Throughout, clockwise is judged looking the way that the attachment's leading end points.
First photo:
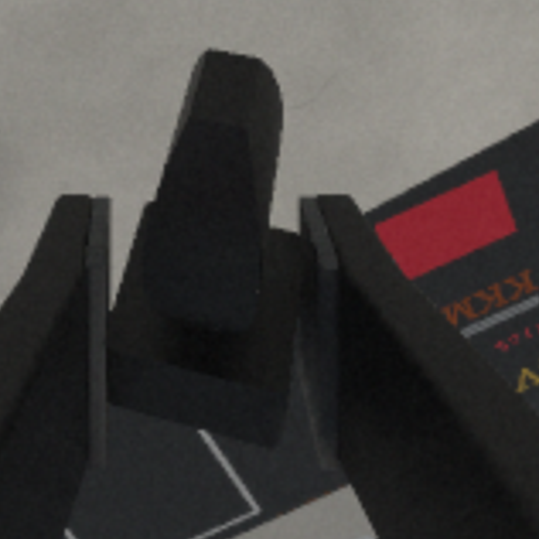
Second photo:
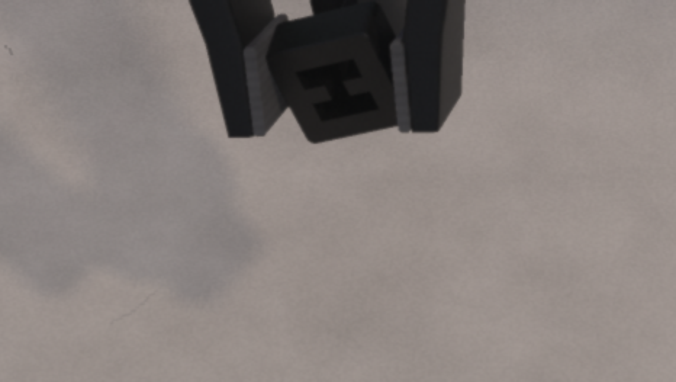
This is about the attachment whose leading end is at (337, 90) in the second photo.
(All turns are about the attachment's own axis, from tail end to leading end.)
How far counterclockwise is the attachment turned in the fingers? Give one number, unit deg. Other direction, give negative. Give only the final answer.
-14

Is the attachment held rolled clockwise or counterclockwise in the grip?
Clockwise
